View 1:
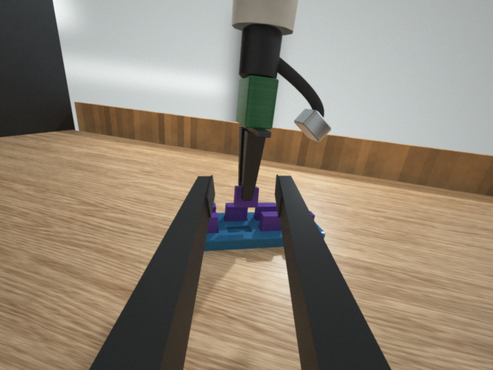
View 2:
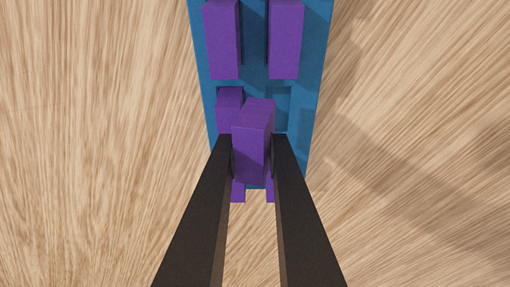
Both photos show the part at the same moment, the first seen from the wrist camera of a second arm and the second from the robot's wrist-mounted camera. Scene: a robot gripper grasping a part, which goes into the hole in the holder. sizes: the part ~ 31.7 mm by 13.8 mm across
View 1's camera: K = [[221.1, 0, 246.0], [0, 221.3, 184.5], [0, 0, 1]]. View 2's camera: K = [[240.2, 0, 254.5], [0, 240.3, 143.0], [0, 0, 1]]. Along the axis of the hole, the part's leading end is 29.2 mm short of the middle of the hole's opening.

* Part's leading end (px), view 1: (245, 206)
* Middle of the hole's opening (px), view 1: (239, 228)
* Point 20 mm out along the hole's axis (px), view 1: (240, 216)
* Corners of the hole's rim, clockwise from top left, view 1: (226, 225), (249, 225), (251, 231), (227, 232)
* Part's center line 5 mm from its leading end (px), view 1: (245, 202)
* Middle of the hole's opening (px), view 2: (277, 111)
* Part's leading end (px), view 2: (261, 125)
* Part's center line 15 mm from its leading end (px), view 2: (255, 142)
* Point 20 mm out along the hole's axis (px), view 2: (279, 129)
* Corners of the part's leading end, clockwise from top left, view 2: (248, 96), (276, 99), (273, 151), (249, 147)
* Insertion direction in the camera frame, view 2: [0.01, -0.61, 0.79]
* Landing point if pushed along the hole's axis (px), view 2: (261, 99)
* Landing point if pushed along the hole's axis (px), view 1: (243, 224)
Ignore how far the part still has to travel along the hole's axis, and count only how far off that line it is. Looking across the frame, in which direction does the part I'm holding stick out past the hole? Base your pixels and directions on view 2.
To the left.
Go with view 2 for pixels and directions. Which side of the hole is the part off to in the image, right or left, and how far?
Left, 10 mm
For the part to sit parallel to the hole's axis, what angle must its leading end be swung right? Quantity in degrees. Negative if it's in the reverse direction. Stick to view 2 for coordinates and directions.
-13
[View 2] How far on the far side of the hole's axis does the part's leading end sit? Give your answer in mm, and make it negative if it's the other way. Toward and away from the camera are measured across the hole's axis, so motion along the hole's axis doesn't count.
-10
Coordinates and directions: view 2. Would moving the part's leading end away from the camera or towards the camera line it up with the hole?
Away
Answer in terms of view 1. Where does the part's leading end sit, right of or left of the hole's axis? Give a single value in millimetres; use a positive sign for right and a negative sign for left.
6
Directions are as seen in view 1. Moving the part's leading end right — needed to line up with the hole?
No
